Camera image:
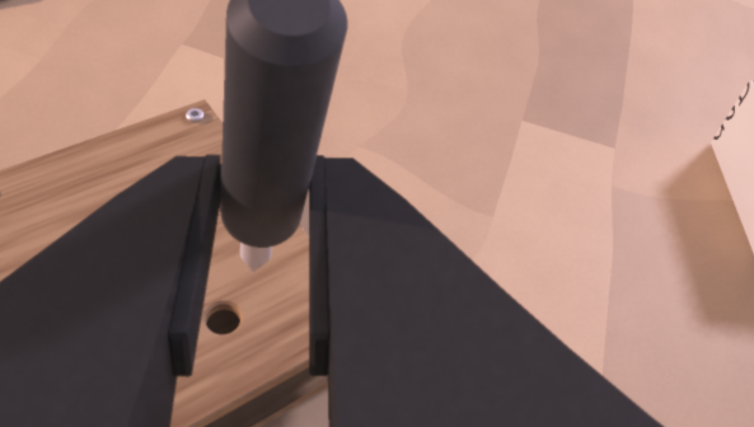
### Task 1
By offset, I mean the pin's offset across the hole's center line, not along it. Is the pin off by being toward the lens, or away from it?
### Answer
Toward the lens, 7.5 mm.
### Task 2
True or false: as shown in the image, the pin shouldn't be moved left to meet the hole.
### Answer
False
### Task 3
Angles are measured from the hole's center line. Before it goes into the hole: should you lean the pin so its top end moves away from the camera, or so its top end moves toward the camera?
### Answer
away
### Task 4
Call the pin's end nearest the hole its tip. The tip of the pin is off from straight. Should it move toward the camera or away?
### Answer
toward
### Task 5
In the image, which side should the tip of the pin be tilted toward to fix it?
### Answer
Right
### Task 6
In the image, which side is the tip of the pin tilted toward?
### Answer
Left
